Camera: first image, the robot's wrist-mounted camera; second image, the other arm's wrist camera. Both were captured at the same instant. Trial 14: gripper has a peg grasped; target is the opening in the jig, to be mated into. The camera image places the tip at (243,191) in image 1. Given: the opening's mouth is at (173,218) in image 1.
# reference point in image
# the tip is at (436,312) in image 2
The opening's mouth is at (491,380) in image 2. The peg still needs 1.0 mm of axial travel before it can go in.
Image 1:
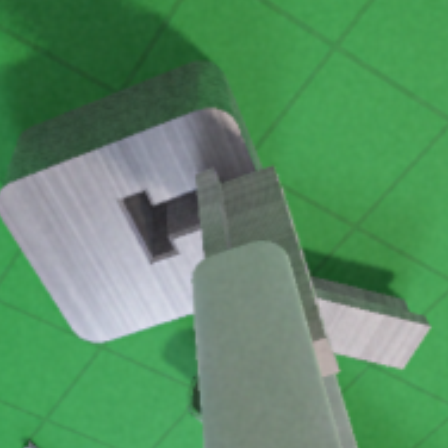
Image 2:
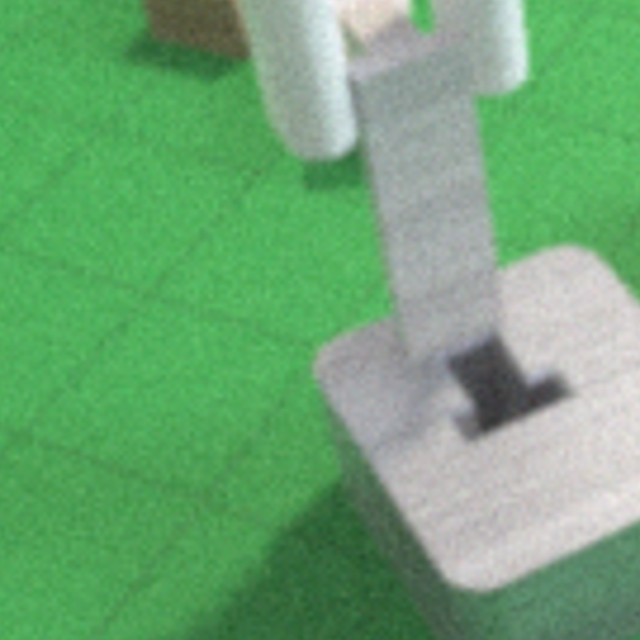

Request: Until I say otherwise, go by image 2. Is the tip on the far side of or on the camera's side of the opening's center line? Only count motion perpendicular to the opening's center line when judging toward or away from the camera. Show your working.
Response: Image 2: tip at (436,312), opening at (491,380)
Image 1: tip at (243,191), opening at (173,218)
Let g be the gap along the axis, d the offset away from image 2's camera, and s the offset to the right in image 2
s ≈ -7.0 mm
In image 2 it looks 12.2 mm out along the axis: 0.69 g + 0.72 d + 0.01 s = 12.2
In image 1 it looks 16.1 mm across the axis (right is positive): 1.0 d = 16.1
Solving: g = 1.0 mm, d = 16.1 mm
Answer: far side

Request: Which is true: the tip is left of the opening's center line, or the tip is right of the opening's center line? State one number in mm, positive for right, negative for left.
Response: -7.0
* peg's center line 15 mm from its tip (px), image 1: (251,228)
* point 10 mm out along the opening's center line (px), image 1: (174,243)
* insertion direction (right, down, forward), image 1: [0.00, -0.51, 0.86]
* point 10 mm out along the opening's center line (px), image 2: (485,335)
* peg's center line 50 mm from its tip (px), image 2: (390,59)
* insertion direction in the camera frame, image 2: [0.03, 0.67, 0.75]
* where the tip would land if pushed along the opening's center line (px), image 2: (436,316)
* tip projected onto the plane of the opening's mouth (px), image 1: (242,189)
